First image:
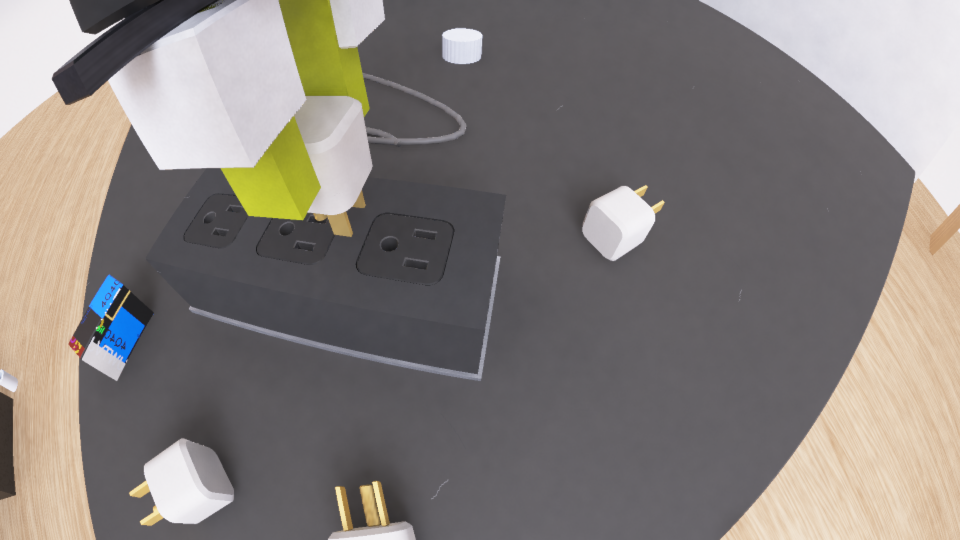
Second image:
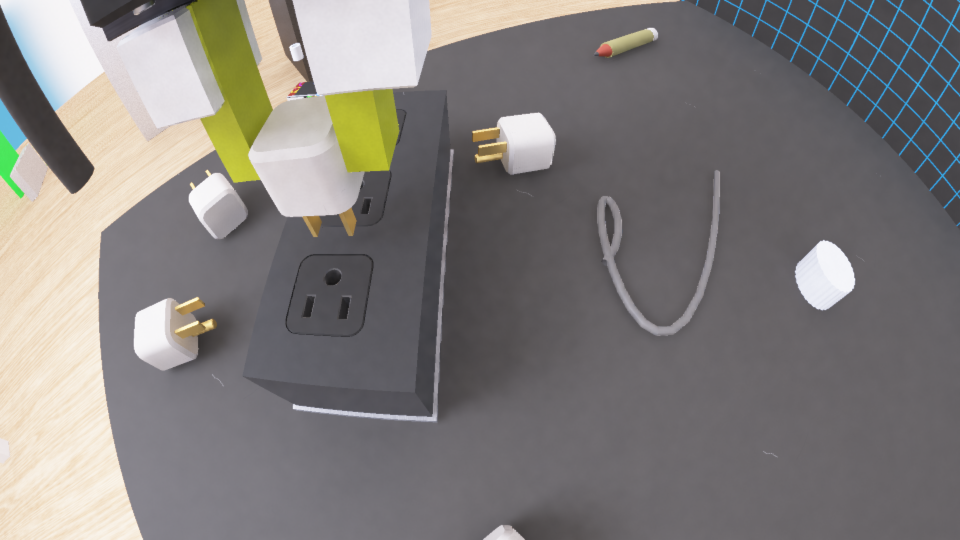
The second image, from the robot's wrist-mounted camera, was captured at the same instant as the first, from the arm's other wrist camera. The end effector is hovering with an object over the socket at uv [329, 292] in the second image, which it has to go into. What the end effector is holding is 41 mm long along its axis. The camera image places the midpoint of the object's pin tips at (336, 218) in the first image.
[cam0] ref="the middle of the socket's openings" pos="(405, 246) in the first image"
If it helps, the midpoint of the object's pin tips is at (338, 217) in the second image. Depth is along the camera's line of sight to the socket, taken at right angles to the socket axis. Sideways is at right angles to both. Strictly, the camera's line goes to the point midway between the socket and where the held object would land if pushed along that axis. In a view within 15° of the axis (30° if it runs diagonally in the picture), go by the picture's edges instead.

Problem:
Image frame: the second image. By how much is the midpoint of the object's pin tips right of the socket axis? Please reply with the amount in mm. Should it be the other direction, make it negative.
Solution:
15.1
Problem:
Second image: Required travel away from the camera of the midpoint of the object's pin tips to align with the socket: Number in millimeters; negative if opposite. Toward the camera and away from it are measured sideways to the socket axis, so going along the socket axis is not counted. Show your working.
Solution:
The second image: leading end at (338, 217), socket at (329, 292)
The first image: leading end at (336, 218), socket at (405, 246)
Let g be the gap along the axis, d the offset away from the second image's camera, and s the offset to the right in the second image
s ≈ 15.1 mm
In the second image it looks 19.1 mm out along the axis: 0.58 g + 0.81 d - 0.08 s = 19.1
In the first image it looks 13.5 mm out along the axis: 0.62 g - 0.18 d + 0.77 s = 13.5
Solving: g = 8.5 mm, d = 19.0 mm
So: -19.0
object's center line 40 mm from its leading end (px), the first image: (305, 120)
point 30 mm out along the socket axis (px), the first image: (395, 181)
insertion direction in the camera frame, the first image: [-0.05, 0.56, 0.83]
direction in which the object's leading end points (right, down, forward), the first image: [-0.05, 0.56, 0.83]
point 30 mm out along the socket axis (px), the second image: (292, 238)
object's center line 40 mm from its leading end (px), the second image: (298, 124)
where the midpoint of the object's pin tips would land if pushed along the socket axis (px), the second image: (345, 232)
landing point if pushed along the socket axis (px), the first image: (342, 234)
